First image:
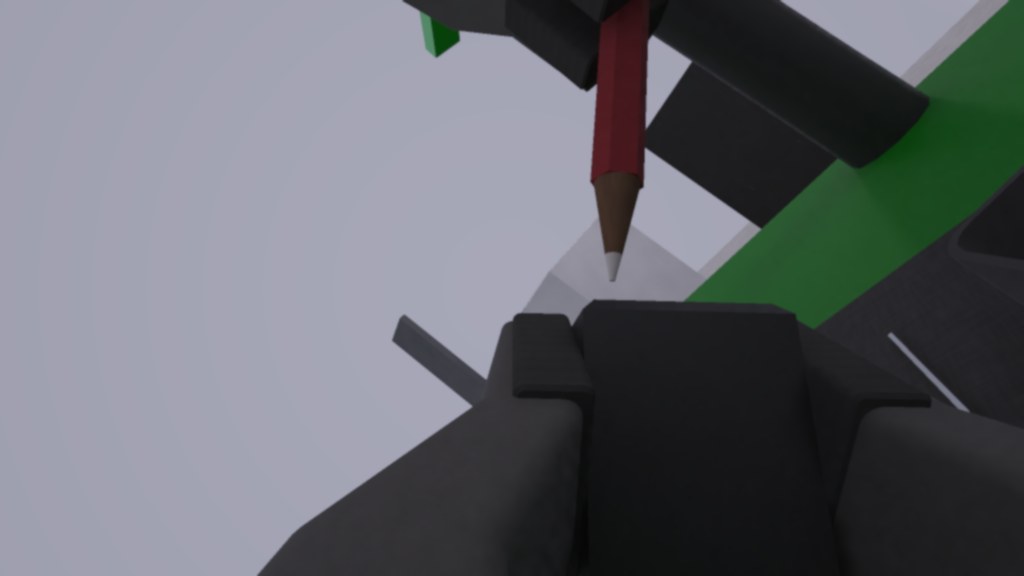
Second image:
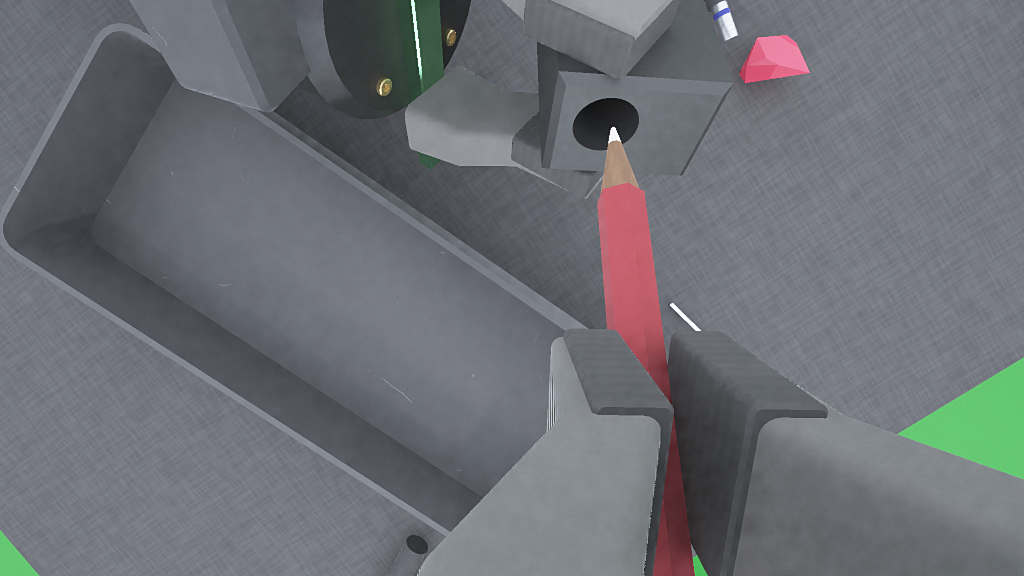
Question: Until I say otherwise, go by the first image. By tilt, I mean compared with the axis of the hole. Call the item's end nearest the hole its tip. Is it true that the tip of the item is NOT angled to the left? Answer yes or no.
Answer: no
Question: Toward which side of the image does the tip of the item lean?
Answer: Left
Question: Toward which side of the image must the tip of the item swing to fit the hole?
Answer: Right
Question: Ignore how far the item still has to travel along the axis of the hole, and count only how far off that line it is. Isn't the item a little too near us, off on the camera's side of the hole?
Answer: Yes
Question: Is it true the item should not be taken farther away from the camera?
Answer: No
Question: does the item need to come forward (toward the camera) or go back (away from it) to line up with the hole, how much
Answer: back, 1.3 mm
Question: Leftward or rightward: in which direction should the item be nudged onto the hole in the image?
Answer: Rightward
